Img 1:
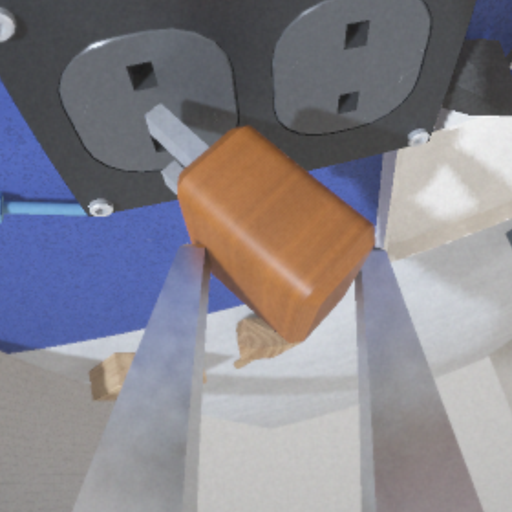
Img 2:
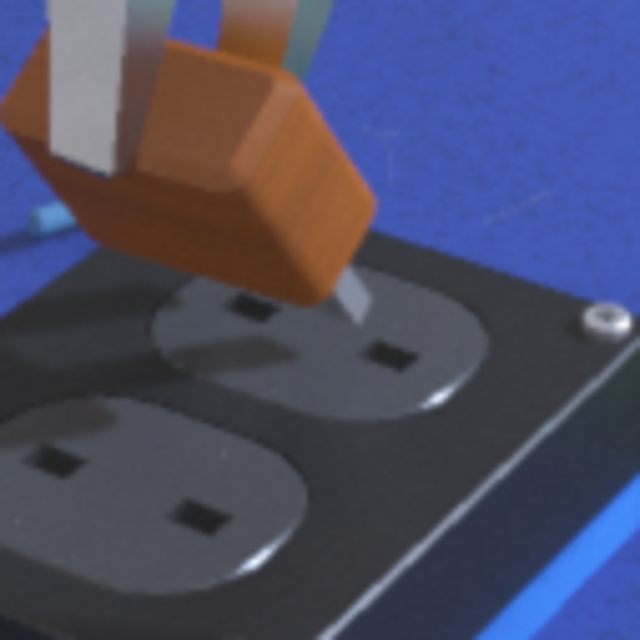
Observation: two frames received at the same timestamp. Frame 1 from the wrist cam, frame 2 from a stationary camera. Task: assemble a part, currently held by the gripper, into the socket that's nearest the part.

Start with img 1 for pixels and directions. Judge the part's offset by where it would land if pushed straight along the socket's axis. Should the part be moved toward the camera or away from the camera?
toward the camera
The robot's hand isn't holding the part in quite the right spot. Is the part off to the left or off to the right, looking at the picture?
It's off to the right.
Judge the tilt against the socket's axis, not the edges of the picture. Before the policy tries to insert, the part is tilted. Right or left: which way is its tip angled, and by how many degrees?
Left, 34 degrees
